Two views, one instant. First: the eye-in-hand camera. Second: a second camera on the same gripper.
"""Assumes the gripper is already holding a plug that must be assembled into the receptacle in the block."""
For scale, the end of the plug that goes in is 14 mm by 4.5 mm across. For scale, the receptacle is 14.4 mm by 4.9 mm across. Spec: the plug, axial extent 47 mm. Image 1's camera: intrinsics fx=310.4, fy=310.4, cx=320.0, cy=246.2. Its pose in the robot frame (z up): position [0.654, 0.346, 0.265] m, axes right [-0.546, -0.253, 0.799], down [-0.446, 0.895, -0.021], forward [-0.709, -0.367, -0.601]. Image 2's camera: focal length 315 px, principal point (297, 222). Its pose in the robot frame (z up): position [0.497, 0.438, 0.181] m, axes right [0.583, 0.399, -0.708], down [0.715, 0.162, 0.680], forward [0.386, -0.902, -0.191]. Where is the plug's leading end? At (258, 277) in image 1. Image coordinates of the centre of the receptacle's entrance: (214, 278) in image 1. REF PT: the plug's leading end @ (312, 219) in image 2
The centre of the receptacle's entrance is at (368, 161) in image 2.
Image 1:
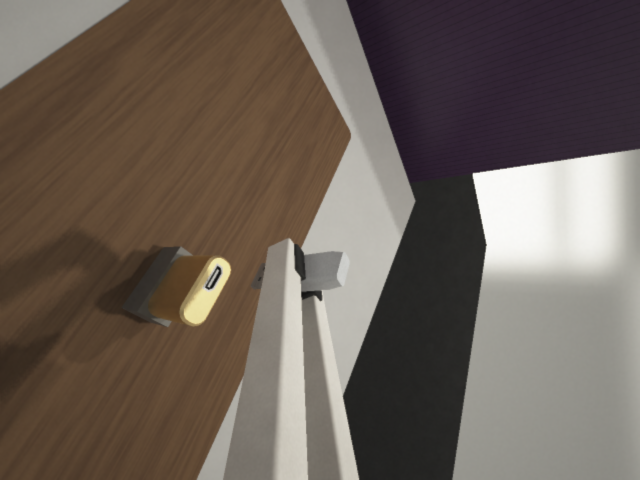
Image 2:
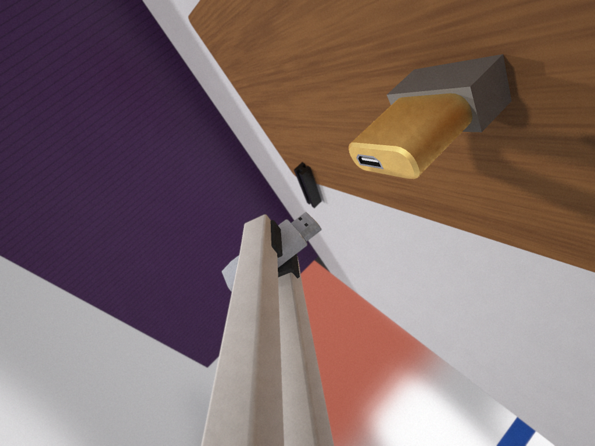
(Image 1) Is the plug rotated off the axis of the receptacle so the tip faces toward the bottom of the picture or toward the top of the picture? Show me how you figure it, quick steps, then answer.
Tip at (258, 277)
30 mm back along its center line: (309, 272)
If it were straight, that would be at (304, 279)
The difference has a component of 8.1 px toward the top of the picture
At about 2.28 px/mm, that's 8.1 / 2.28 = 3.6 mm
Its tail end leans asin(3.6 / 30) = 7° that way, so its tip points toward the bottom of the picture
Answer: down

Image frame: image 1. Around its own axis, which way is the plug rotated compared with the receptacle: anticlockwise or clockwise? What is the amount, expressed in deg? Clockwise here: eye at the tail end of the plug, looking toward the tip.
clockwise, 6 deg

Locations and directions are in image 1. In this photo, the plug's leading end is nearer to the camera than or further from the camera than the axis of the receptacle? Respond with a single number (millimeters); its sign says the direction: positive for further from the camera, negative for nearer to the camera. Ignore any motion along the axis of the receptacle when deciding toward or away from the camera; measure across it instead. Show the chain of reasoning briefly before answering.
Image 1: tip at (258, 277), receptacle at (214, 278)
Image 2: tip at (312, 219), receptacle at (368, 161)
Let g be the gap along the axis, d the offset away from image 1's camera, and s the offset downward in image 1
s ≈ -2.1 mm
In image 1 it looks 20.4 mm out along the axis: 0.56 g + 0.83 d + 0.01 s = 20.4
In image 2 it looks 35.2 mm out along the axis: 0.89 g - 0.04 d - 0.46 s = 35.2
Solving: g = 38.4 mm, d = -1.3 mm
Answer: -1.3

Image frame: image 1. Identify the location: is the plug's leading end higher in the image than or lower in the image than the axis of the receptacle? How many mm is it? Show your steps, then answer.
Tip at (258, 277), receptacle at (214, 278)
Gap along the axis ≈ 38.6 mm
Pushed straight in, it lands at (212, 274)
Its miss has a component of 3.7 px toward the top of the picture
Scale that way ≈ 1.77 px/mm
Offset = 3.7 / 1.77 = 2.1 mm
Answer: higher, 2.1 mm

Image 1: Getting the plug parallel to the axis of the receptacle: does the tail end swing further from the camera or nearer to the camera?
nearer

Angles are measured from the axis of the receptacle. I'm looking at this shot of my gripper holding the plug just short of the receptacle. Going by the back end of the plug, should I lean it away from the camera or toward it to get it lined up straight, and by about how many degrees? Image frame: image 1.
Toward the camera, 6°

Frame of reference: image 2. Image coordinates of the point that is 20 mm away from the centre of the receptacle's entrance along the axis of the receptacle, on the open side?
(339, 189)

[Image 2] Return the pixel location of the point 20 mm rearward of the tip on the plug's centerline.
(277, 246)

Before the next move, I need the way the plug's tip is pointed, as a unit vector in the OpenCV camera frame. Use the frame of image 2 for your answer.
[0.79, -0.61, 0.08]

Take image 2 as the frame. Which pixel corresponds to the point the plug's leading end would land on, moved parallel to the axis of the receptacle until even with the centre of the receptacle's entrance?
(369, 164)

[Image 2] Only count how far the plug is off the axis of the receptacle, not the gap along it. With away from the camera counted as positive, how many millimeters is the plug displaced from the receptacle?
2.2 mm

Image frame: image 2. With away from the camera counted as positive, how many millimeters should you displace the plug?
-2.2 mm
